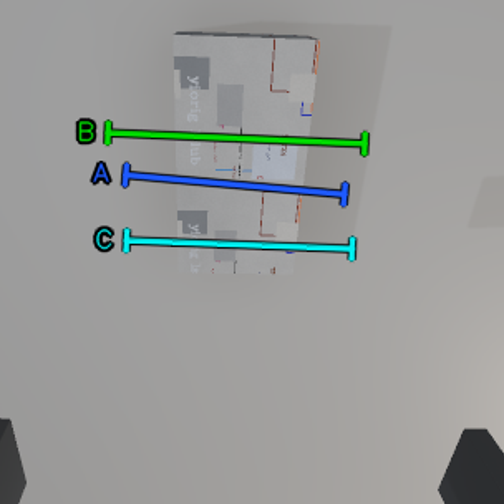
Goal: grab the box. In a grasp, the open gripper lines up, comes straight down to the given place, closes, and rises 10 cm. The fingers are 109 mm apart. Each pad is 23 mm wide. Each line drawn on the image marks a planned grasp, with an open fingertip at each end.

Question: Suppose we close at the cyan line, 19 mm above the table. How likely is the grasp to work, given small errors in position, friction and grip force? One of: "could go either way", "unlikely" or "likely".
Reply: likely
